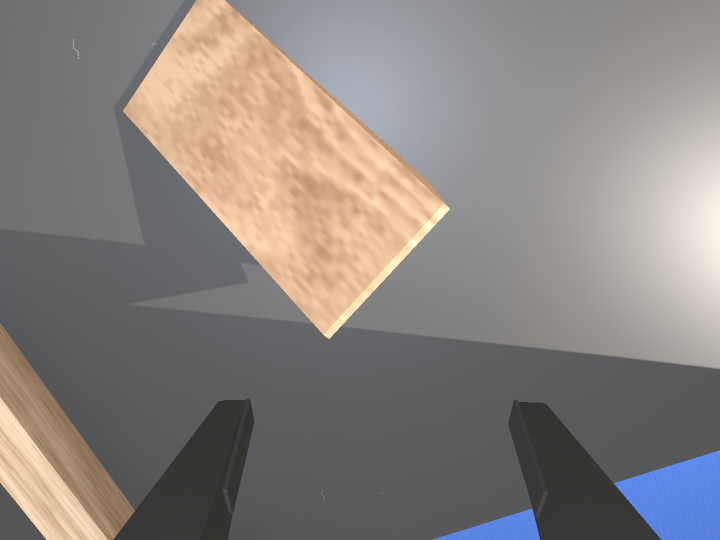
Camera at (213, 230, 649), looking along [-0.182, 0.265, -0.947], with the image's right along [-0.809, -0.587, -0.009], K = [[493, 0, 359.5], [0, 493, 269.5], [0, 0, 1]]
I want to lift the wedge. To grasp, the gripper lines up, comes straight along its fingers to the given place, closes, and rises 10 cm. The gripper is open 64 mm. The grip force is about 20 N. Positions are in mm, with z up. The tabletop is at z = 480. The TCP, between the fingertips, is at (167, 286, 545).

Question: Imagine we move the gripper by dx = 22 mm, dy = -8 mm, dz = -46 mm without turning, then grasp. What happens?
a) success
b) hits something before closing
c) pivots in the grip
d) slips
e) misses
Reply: d

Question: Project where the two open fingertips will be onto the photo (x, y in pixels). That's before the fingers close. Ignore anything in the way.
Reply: (237, 274) and (435, 275)

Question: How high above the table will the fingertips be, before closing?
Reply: 19 mm
